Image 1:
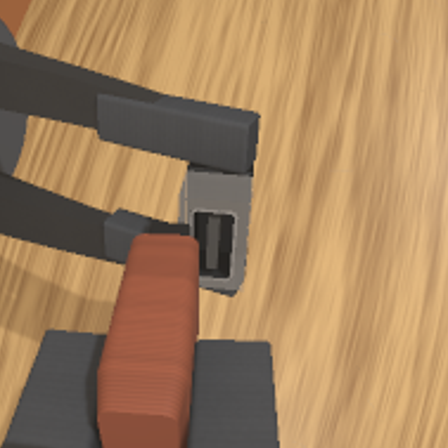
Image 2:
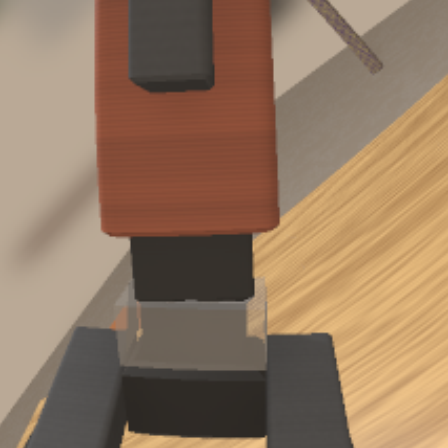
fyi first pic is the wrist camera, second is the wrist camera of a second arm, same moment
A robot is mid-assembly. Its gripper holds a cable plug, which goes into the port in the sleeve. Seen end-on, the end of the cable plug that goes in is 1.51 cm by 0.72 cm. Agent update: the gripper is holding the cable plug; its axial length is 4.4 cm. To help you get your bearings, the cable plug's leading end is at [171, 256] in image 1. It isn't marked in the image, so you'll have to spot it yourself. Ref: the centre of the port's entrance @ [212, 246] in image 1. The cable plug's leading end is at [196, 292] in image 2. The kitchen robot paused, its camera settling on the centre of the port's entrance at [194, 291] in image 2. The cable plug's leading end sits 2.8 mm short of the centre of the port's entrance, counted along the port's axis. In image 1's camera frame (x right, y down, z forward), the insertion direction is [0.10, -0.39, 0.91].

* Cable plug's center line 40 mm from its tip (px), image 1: [145, 430]
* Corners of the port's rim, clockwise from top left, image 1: [193, 210], [234, 214], [229, 279], [191, 275]
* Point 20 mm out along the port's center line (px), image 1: [199, 320]
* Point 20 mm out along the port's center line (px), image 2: [191, 156]
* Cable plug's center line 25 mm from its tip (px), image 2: [186, 100]
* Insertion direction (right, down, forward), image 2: [0.00, 1.00, 0.08]
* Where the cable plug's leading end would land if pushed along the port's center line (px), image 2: [196, 311]
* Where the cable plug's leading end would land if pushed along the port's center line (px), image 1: [173, 247]

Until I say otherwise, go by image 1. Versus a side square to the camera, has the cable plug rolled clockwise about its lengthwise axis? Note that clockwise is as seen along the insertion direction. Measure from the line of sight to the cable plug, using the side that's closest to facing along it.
No

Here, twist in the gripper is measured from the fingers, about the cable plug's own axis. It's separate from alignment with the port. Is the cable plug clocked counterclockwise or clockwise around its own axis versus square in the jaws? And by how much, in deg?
0 degrees

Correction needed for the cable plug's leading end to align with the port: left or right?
Right

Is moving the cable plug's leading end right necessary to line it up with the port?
Yes

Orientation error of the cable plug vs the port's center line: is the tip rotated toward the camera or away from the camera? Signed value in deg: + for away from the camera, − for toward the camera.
3

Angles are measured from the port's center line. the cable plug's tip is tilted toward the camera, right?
no

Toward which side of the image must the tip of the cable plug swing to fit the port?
Right

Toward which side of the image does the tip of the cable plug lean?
Left

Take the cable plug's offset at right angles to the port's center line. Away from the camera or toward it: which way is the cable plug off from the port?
away

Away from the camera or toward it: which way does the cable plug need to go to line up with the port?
toward

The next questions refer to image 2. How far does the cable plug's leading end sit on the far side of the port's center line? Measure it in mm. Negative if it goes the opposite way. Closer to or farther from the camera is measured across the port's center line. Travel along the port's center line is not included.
-7.4
